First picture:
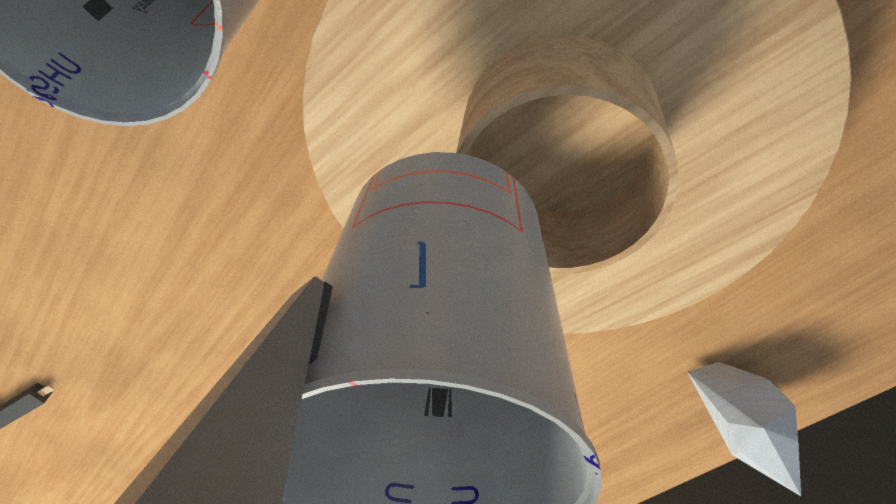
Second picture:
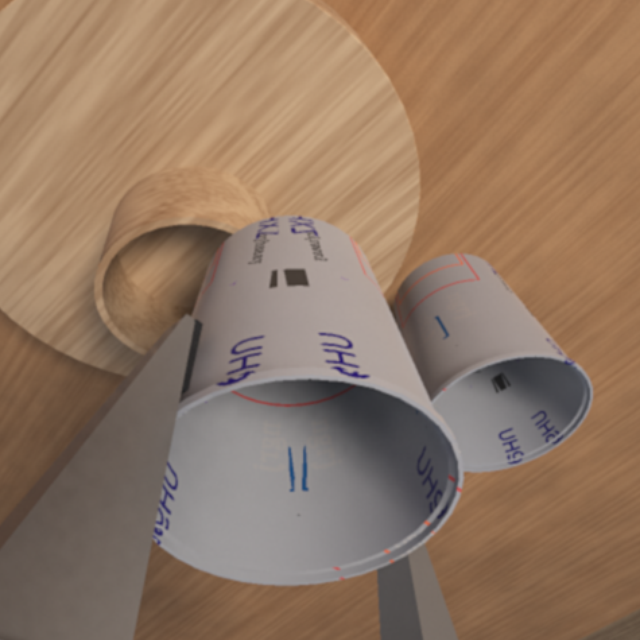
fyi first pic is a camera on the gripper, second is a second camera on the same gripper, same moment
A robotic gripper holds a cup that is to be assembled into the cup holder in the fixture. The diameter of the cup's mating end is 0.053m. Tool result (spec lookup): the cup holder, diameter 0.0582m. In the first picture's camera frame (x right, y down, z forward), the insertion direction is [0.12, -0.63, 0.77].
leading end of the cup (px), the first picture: [444, 230]
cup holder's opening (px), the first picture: [561, 190]
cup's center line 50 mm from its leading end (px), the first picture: [431, 374]
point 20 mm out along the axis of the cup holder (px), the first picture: [563, 233]
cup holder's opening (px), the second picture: [192, 298]
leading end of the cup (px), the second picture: [289, 290]
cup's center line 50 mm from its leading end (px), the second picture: [295, 404]
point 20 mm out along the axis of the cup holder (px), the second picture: [189, 338]
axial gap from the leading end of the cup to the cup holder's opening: 10.8 mm
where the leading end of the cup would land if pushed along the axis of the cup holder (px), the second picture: [286, 270]
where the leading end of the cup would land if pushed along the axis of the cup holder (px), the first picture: [449, 208]
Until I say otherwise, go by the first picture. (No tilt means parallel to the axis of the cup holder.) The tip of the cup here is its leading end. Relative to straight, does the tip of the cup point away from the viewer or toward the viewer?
toward
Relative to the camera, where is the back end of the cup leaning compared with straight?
Away from the camera
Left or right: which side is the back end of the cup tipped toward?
Right
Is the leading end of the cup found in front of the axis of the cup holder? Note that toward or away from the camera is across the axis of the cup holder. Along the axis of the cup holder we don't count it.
no
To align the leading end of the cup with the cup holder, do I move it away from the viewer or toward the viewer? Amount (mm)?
toward, 9.6 mm
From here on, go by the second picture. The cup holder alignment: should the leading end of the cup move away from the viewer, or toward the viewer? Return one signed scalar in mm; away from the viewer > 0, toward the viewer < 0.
10.5
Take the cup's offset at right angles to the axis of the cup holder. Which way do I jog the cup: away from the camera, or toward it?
away
